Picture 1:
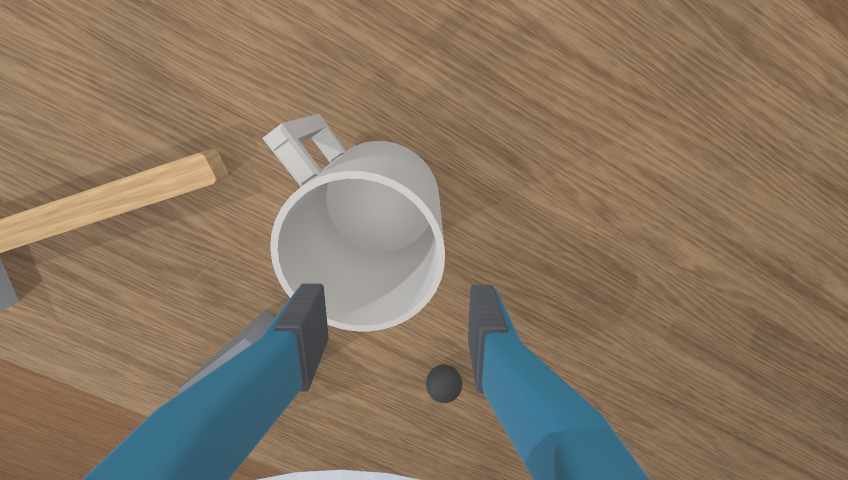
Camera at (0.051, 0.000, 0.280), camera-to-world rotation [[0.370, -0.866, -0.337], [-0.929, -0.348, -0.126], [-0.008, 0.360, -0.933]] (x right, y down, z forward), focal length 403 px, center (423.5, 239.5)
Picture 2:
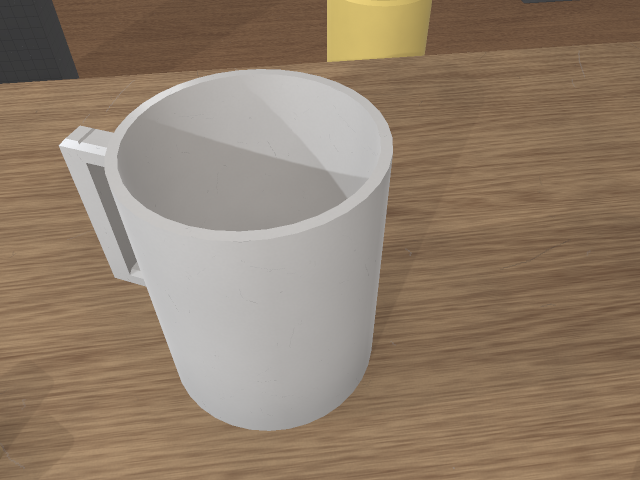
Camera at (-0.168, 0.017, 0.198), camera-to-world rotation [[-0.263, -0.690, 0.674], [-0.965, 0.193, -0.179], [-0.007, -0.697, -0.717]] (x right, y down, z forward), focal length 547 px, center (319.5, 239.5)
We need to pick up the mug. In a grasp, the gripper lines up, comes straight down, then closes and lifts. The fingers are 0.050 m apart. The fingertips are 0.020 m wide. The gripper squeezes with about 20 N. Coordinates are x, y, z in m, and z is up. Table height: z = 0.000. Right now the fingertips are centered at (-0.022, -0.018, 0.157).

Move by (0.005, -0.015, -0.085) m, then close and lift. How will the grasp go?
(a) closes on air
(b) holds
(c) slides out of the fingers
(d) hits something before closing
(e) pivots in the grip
b

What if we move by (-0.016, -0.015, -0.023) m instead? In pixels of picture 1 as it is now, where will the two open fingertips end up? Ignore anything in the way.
(361, 325) and (479, 326)

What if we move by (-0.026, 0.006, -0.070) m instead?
(332, 278) and (425, 279)

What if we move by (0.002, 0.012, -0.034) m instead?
(320, 258) and (438, 259)

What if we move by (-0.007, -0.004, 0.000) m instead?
(330, 331) and (469, 333)
